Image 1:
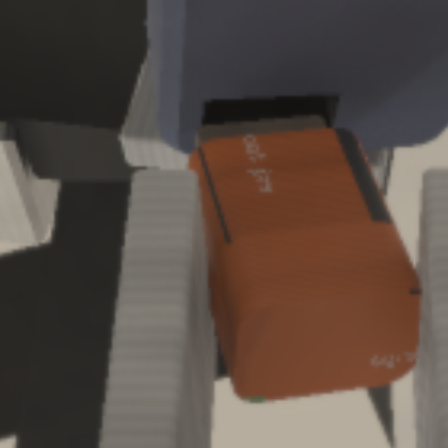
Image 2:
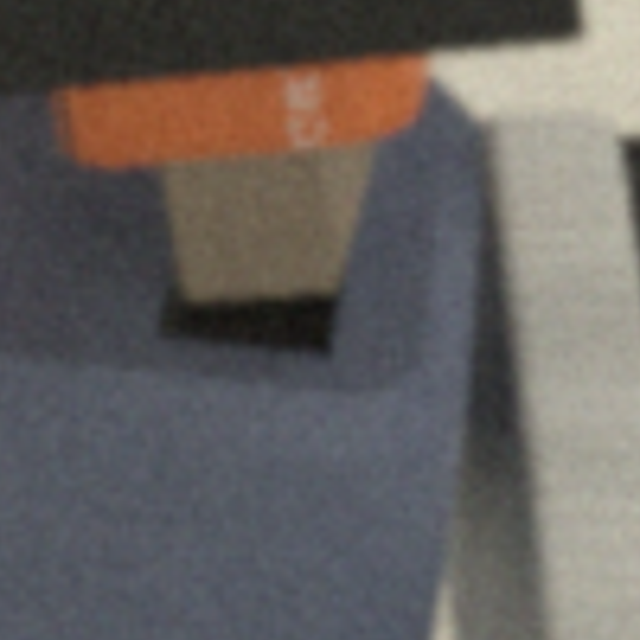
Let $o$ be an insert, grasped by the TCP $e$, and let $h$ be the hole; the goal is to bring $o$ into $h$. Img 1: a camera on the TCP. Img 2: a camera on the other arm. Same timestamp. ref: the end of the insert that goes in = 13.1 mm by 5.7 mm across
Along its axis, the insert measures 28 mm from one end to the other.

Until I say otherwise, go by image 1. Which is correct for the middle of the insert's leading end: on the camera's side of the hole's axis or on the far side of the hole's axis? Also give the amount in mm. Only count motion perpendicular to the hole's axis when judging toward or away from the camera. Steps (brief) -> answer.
Image 1: leading end at (256, 141), hole at (269, 117)
Image 2: leading end at (285, 226), hole at (262, 257)
Let g be the gap along the axis, d the offset away from image 1's camera, and s the offset to the right in image 1
s ≈ -1.7 mm
In image 1 it looks 2.2 mm out along the axis: 0.8 g + 0.6 d = 2.2
In image 2 it looks 0.8 mm across the axis (right is positive): 0.99 d - 0.12 s = 0.8
Solving: g = 2.3 mm, d = 0.6 mm
Answer: far side, 0.6 mm

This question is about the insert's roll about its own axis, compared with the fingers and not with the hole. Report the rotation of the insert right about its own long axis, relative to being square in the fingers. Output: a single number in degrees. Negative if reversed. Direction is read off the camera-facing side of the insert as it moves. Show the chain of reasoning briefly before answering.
Across its leading end, its midline runs from (197, 147) to (315, 135)
Square in the fingers, that would run from (197, 152) to (315, 130)
So it's rolled about 7° right
Answer: 7

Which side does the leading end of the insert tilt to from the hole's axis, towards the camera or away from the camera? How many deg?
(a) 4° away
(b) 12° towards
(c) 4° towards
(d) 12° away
d

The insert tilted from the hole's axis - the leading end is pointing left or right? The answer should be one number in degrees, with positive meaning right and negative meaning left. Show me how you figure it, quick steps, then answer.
Leading end at (256, 141)
20 mm back along its center line: (306, 279)
If it were straight, that would be at (284, 311)
The difference has a component of 26.8 px right
At about 10.67 px/mm, that's 26.8 / 10.67 = 2.5 mm
Its back end leans asin(2.5 / 20) = 7° that way, so its leading end points left
Answer: -7
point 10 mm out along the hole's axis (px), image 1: (283, 197)
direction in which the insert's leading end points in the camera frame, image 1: [-0.24, -0.70, 0.68]
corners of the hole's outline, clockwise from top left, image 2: (200, 167), (358, 184), (331, 358), (155, 337)
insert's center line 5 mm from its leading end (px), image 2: (266, 106)
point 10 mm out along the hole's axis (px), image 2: (281, 27)
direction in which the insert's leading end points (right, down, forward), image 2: [0.16, 0.91, 0.39]
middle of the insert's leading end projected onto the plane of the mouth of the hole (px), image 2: (280, 279)
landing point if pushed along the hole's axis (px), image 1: (253, 123)

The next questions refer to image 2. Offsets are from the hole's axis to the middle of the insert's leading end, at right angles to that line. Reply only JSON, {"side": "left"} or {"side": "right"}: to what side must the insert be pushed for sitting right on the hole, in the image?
{"side": "left"}

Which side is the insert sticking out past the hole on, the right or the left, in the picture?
right
